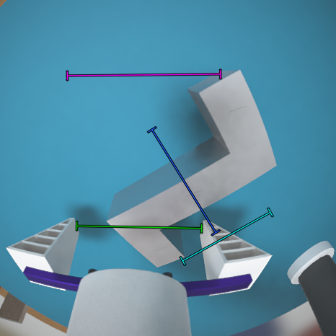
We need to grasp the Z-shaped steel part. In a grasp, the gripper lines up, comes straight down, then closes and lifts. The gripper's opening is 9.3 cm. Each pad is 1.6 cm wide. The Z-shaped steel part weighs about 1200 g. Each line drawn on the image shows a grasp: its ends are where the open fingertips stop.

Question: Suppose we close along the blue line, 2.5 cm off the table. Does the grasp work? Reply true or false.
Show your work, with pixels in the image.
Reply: Open fingertips: (151, 129) and (215, 232)
Way in: clear.
The fingers overlap it by 0.8 cm from their tips.
Width at the pads: 2.5 cm
Once gripped, the pads press on it head-on.
Weight: about 1200 g
Center of mass: (188, 182), 0.1 cm horizontally from the middle of where it's gripped
The pads can hold that.
Answer: true
